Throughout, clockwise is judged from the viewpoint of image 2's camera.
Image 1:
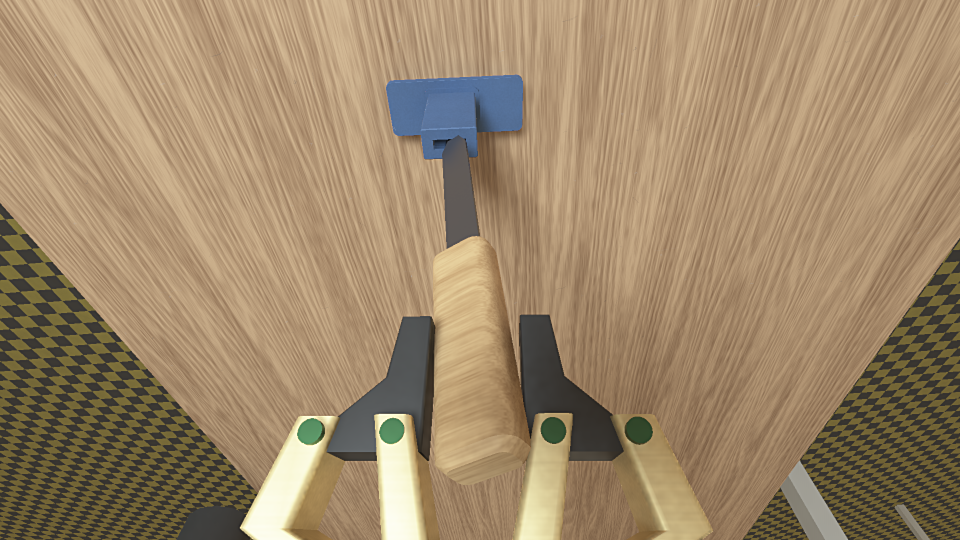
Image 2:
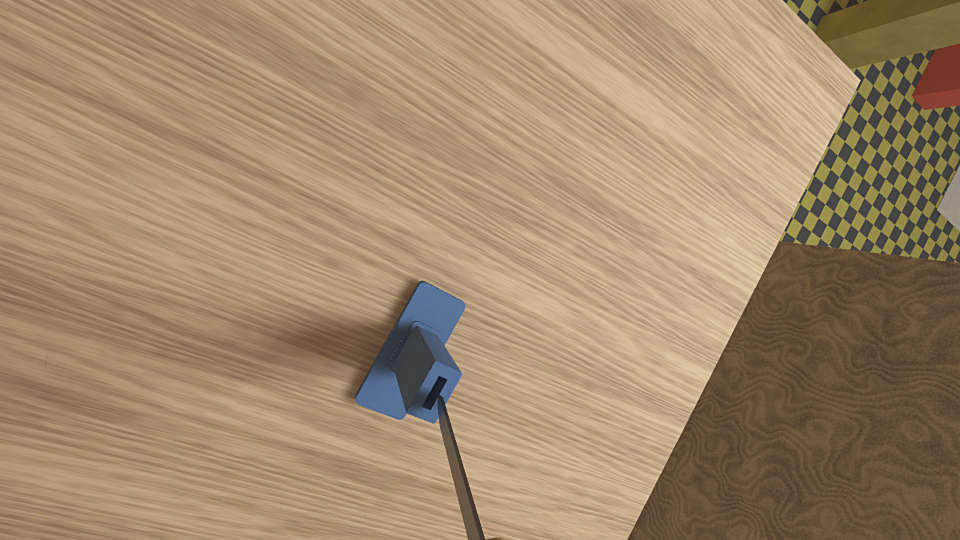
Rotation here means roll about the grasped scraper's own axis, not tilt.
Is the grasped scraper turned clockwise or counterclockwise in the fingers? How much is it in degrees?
counterclockwise, 28.0 deg
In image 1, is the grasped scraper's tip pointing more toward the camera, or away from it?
away
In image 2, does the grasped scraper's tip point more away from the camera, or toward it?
away
